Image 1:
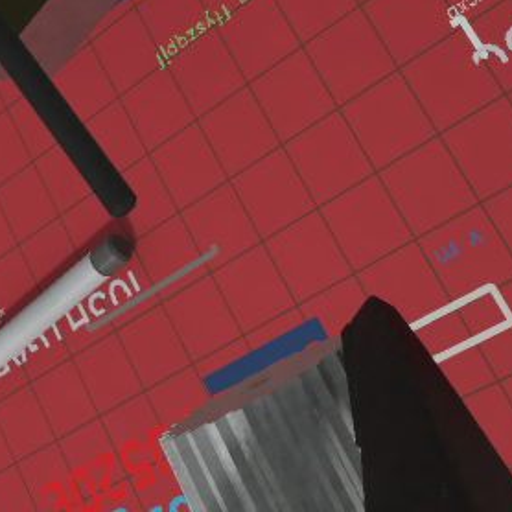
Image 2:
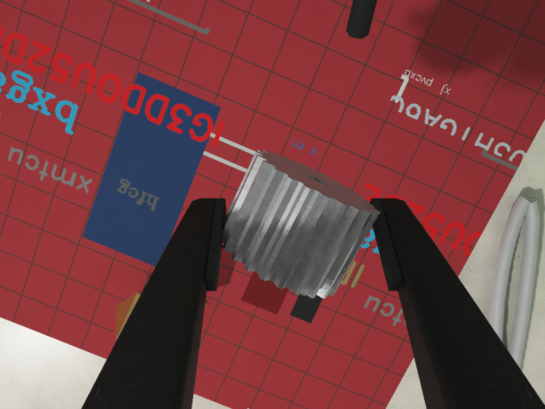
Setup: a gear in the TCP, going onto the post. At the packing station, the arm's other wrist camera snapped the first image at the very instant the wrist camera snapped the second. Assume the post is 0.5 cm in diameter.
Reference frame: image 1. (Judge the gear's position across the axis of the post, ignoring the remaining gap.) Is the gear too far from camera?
Yes

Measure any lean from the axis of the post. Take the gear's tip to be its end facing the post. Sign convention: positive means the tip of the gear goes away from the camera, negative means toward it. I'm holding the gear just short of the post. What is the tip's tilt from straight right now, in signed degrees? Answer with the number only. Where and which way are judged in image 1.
-9

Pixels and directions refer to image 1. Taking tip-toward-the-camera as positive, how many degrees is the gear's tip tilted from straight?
9 degrees

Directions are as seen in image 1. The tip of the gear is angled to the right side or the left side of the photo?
It is angled to the right side.

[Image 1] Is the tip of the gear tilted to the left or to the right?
The tip is tilted to the right.
